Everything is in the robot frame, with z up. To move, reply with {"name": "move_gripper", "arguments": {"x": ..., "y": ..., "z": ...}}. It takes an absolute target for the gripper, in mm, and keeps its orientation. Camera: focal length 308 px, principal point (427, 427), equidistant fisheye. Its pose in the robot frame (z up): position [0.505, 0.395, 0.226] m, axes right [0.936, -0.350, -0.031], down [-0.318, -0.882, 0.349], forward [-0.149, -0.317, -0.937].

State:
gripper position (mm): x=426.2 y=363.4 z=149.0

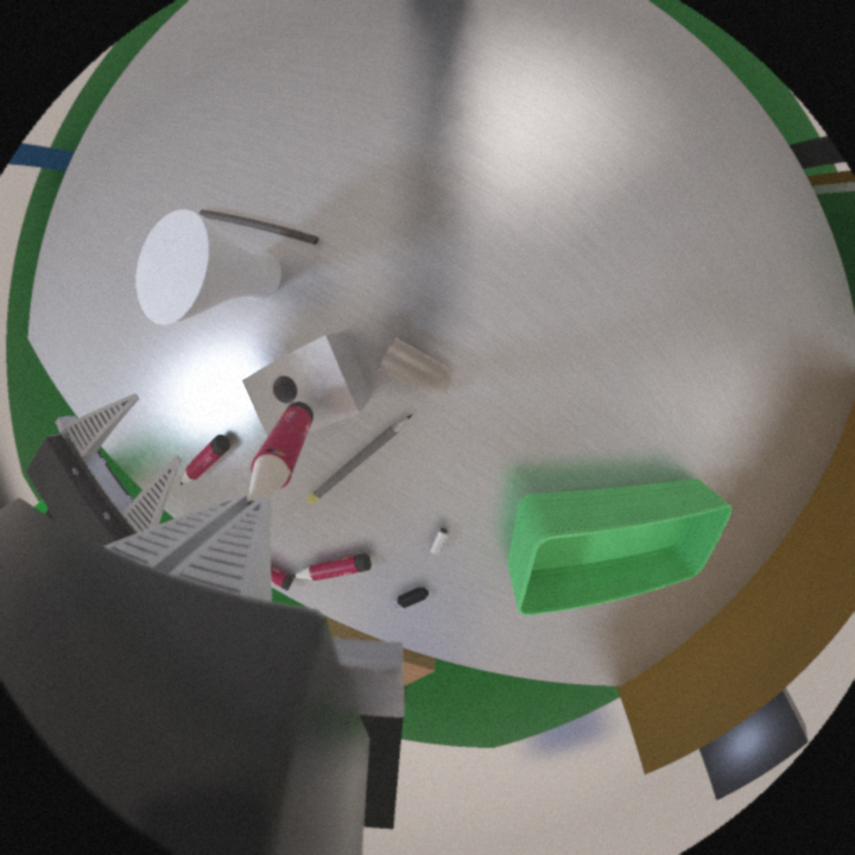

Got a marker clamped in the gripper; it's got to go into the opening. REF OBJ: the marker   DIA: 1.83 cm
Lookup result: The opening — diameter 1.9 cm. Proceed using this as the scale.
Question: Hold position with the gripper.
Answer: {"name": "move_gripper", "arguments": {"x": 426.2, "y": 363.4, "z": 149.0}}
